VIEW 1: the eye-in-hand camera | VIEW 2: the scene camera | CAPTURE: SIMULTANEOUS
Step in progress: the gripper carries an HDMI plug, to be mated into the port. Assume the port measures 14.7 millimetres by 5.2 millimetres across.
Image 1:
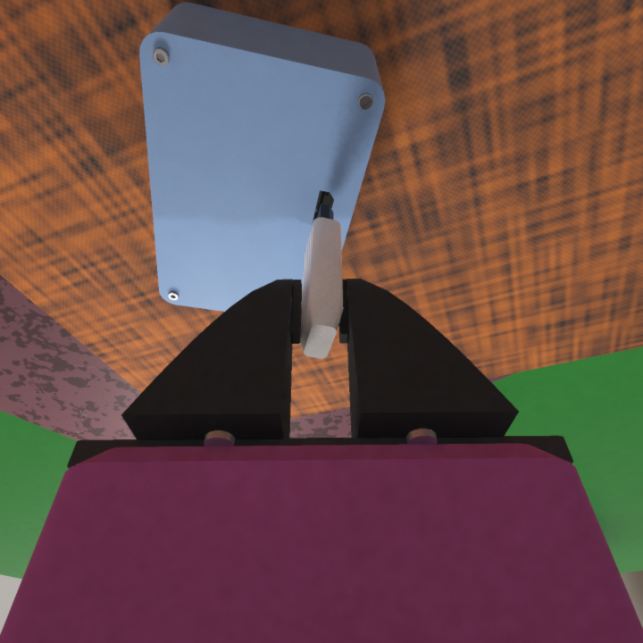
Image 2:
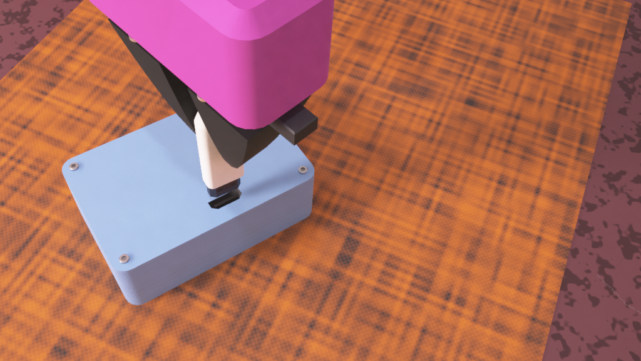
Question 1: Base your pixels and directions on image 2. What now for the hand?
It's lined up and straight, so slide it straight in.
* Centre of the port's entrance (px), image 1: [323, 211]
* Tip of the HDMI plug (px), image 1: [322, 223]
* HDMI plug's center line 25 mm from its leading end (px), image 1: [321, 274]
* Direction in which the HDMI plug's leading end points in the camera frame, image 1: [0.02, -0.71, 0.70]
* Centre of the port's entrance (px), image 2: [225, 199]
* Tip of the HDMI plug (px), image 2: [225, 189]
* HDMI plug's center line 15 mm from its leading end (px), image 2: [222, 167]
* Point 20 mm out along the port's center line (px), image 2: [222, 171]
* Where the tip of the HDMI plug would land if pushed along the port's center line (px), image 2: [226, 199]
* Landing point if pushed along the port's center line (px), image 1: [322, 210]
